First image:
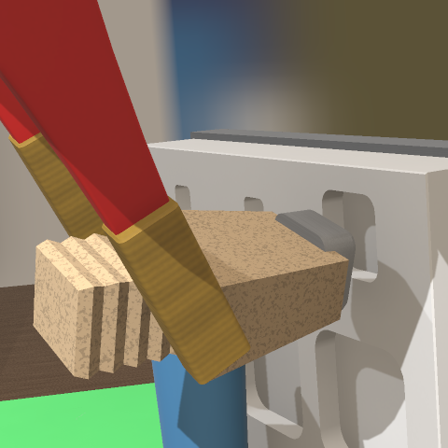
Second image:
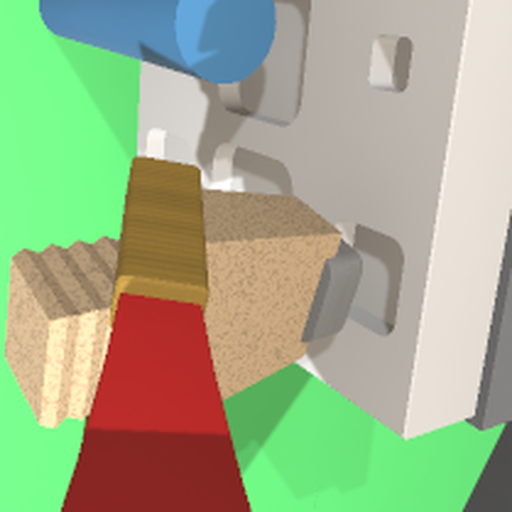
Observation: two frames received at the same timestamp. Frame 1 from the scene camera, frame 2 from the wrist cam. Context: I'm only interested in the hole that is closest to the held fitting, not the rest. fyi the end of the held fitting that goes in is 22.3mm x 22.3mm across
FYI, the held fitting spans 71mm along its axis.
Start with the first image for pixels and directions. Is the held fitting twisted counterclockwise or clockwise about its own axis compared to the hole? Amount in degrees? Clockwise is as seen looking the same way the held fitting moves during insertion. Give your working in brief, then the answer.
Across its leading end, its midline runs from [321, 295] to [332, 221]
Matched to the hole, that would run from [327, 298] to [325, 219]
So it's rolled about 15° clockwise
=> Clockwise, 15 degrees
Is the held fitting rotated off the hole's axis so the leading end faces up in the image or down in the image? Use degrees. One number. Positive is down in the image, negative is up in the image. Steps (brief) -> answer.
Leading end at [326, 259]
50 mm back along its center line: [149, 291]
If it were straight, that would be at [147, 299]
The difference has a component of 7.4 px up in the image
At about 4.45 px/mm, that's 7.4 / 4.45 = 1.7 mm
Its tail end leans asin(1.7 / 50) = 2° that way, so its leading end points down in the image
=> +2
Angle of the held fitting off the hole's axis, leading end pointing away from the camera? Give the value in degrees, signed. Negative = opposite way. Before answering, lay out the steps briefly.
Leading end at [326, 259]
50 mm back along its center line: [149, 291]
If it were straight, that would be at [147, 299]
The difference has a component of 3.5 px toward the camera
At about 1.75 px/mm, that's 3.5 / 1.75 = 2.0 mm
Its tail end leans asin(2.0 / 50) = 2° that way, so its leading end points away from the camera
=> +2
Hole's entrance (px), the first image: [348, 235]
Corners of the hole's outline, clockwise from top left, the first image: [320, 188], [373, 195], [378, 284], [326, 271]
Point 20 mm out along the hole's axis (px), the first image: [285, 248]
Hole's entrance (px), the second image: [362, 276]
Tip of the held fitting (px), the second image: [323, 272]
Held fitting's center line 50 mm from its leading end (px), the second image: [131, 316]
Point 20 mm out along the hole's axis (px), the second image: [294, 288]
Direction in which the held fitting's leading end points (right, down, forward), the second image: [0.83, -0.11, 0.54]
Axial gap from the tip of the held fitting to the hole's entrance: 7.6 mm
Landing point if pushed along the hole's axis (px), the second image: [347, 268]
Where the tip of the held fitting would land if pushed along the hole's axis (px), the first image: [349, 253]
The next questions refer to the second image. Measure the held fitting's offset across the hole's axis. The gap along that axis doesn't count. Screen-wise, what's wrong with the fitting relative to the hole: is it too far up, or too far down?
It's too far up on the screen.
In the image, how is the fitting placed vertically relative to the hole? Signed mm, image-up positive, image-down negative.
+2.3 mm
